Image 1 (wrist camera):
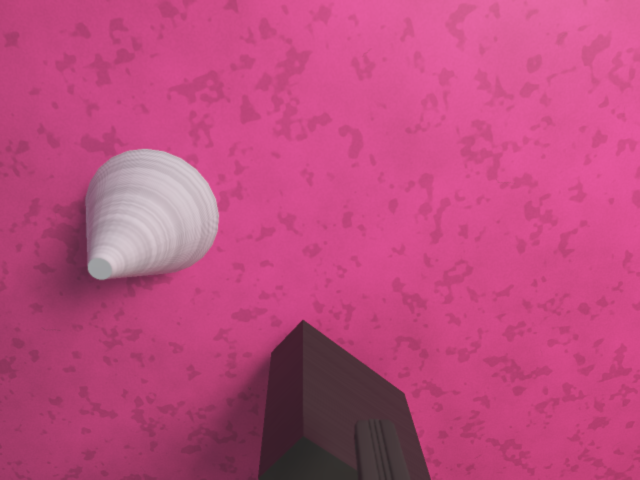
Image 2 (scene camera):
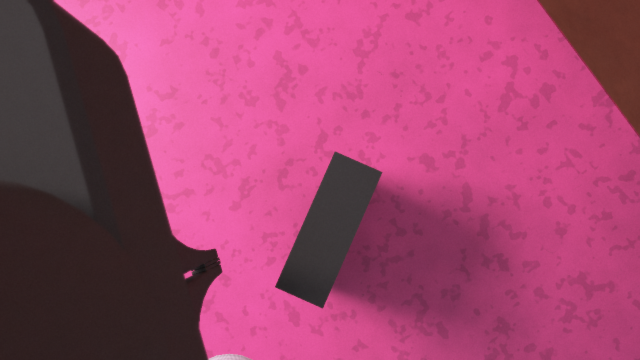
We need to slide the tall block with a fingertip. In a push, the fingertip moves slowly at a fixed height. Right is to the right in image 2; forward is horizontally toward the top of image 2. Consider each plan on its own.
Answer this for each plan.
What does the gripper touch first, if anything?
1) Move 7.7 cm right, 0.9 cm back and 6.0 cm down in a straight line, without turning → The tall block
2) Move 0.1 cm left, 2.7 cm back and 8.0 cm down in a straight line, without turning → Nothing
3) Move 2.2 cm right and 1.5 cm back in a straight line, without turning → Nothing
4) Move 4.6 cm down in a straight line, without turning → Nothing
